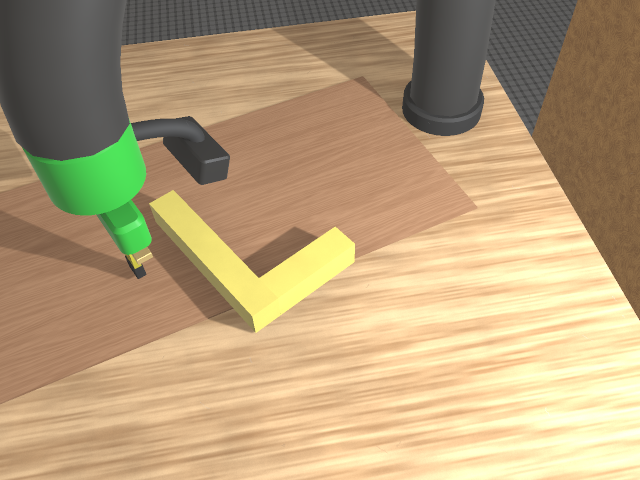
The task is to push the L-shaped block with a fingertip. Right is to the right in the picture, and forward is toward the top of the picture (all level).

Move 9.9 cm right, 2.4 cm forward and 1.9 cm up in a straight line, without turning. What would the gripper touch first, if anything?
The L-shaped block
